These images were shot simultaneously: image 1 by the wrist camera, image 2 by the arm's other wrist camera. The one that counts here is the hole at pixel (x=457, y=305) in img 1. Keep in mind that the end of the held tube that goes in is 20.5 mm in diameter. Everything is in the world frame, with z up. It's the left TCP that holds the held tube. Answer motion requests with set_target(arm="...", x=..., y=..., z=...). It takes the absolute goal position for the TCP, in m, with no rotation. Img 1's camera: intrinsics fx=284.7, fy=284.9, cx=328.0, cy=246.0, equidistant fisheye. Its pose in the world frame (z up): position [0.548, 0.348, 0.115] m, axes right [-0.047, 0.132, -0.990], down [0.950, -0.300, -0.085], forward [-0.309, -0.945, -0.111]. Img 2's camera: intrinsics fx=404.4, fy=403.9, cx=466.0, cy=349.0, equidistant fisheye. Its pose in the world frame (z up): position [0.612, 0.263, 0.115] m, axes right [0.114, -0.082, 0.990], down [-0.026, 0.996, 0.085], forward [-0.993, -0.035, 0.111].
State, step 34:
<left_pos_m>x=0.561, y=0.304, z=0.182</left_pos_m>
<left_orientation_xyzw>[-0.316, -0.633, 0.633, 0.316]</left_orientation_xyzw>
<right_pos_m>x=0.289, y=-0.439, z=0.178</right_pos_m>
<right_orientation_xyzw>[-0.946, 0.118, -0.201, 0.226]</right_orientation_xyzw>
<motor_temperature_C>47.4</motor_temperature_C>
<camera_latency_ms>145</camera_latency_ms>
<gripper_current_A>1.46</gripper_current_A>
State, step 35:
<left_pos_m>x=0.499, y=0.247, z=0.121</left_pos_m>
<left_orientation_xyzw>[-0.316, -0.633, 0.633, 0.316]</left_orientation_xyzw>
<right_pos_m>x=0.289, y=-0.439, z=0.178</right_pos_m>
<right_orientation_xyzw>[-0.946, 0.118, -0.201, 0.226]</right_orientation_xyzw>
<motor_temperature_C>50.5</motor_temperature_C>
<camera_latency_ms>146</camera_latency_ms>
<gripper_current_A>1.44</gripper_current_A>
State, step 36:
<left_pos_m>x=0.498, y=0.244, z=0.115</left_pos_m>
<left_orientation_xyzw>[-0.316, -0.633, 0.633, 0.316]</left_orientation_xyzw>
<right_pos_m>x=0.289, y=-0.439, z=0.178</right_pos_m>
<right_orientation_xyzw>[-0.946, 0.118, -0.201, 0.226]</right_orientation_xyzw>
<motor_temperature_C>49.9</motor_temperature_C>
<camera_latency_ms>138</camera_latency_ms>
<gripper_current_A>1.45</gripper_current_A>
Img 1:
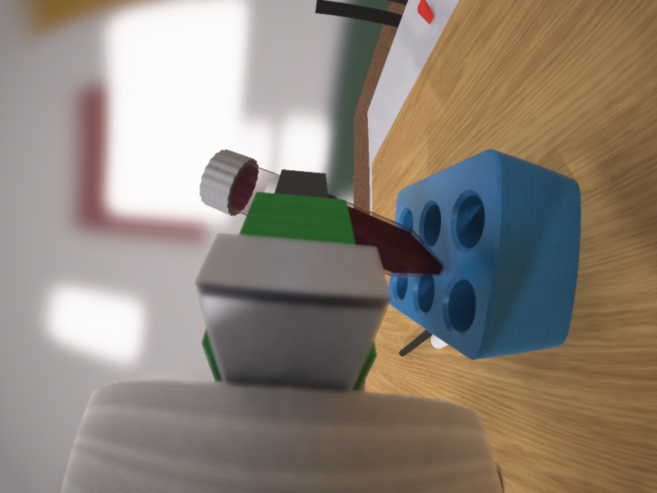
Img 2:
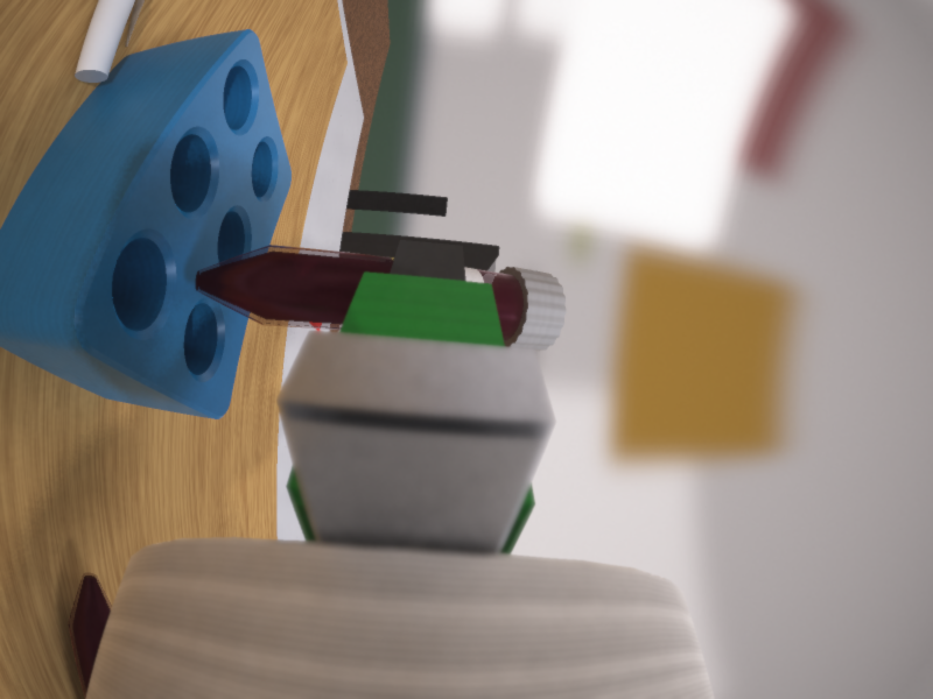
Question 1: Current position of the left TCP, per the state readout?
x=0.498, y=0.244, z=0.115
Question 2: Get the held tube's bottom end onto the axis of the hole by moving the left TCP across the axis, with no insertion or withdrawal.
set_target(arm="left", x=0.513, y=0.248, z=0.115)
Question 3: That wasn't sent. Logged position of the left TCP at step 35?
x=0.499, y=0.247, z=0.121
